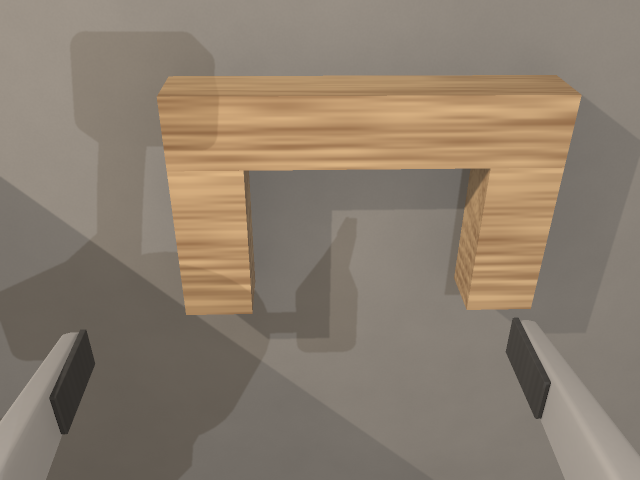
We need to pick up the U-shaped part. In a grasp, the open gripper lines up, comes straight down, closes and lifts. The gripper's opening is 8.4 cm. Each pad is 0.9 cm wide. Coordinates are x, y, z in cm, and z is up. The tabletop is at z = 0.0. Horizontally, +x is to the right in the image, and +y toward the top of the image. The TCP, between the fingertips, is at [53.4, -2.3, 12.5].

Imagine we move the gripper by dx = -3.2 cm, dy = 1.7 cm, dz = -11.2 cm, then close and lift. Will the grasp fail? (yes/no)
yes

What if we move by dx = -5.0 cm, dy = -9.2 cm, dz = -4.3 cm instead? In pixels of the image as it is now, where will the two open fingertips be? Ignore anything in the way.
[29, 472] and [279, 464]

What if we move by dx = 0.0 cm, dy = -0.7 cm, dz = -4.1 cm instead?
[140, 261] and [457, 254]

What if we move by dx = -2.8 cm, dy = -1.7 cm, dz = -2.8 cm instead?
[24, 324] and [357, 315]
